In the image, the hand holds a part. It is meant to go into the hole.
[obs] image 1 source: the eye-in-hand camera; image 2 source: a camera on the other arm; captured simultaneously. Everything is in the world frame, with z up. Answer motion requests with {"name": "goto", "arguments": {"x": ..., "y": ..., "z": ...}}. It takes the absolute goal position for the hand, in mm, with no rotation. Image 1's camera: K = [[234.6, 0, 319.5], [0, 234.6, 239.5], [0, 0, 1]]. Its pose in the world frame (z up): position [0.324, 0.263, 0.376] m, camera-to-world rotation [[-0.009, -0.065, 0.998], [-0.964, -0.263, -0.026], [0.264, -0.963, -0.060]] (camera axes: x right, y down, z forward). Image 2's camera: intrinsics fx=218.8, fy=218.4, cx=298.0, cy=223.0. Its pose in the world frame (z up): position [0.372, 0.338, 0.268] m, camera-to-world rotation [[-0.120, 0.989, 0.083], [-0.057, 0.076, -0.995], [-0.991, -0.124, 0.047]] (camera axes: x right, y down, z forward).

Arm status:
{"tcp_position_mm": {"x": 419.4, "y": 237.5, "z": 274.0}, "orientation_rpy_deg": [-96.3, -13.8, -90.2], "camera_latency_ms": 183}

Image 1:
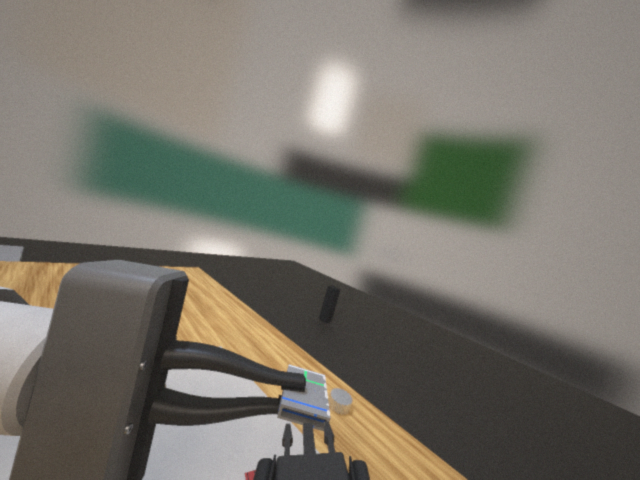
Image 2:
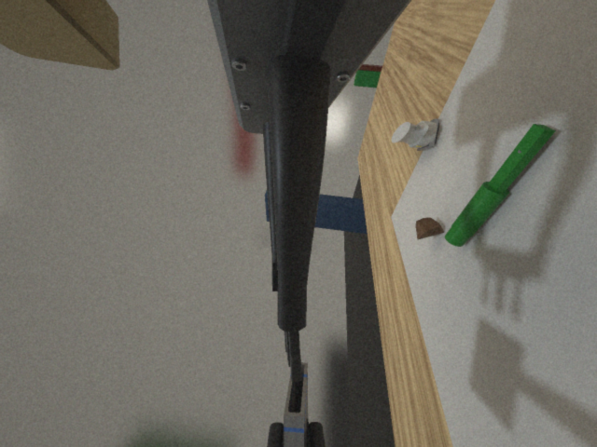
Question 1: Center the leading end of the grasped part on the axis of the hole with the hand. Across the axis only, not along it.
{"name": "goto", "arguments": {"x": 419.1, "y": 239.2, "z": 271.8}}
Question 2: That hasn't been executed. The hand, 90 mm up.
{"name": "goto", "arguments": {"x": 419.4, "y": 237.5, "z": 364.0}}
